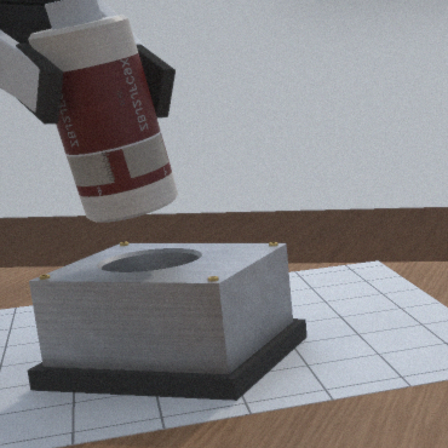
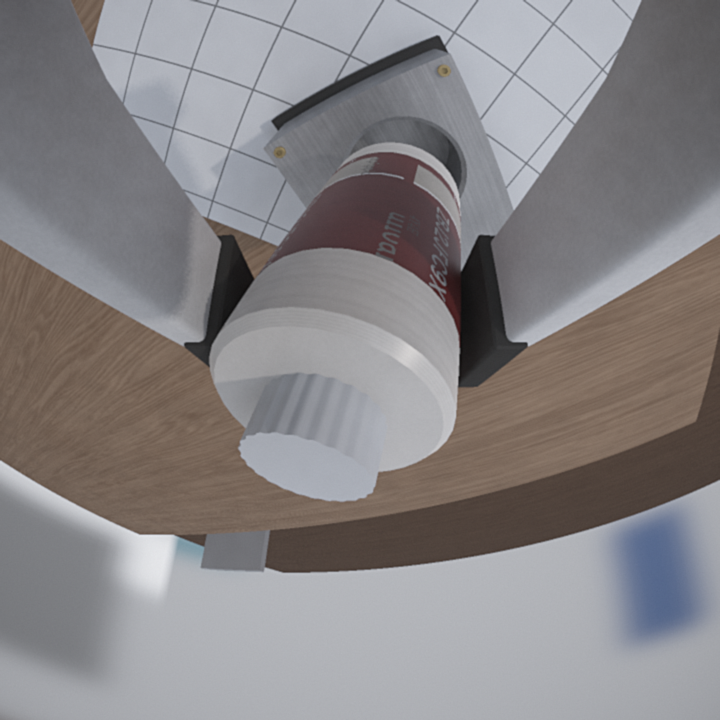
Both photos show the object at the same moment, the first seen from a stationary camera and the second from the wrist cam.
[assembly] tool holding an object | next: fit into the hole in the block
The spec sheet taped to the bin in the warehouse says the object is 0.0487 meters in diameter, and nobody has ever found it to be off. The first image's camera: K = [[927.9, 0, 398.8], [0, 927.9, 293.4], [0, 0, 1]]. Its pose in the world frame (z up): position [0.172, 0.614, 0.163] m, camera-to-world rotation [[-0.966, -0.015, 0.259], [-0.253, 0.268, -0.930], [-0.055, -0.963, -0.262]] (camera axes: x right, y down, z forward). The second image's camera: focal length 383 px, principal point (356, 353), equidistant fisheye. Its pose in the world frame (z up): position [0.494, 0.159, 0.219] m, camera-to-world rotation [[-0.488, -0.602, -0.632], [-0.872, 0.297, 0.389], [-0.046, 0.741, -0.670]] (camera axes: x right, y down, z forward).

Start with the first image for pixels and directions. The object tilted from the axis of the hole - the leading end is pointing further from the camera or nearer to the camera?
further
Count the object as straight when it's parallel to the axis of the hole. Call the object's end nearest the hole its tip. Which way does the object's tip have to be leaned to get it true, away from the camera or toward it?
Toward
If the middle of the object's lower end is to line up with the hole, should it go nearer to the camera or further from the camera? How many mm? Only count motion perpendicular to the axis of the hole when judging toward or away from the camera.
2.7 mm further
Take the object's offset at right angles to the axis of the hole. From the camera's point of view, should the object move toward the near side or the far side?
Toward the far side.
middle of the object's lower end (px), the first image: (133, 207)
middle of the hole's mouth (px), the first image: (150, 259)
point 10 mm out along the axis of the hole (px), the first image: (147, 241)
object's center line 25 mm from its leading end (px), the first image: (119, 162)
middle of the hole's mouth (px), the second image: (404, 176)
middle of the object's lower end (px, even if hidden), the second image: (394, 203)
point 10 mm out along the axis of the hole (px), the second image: (406, 184)
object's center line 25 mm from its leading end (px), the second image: (383, 233)
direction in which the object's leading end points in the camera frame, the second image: [0.21, -0.71, 0.67]
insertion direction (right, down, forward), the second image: [0.05, -0.74, 0.67]
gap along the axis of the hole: 29.3 mm
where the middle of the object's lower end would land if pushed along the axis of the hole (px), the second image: (391, 175)
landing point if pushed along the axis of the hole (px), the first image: (140, 261)
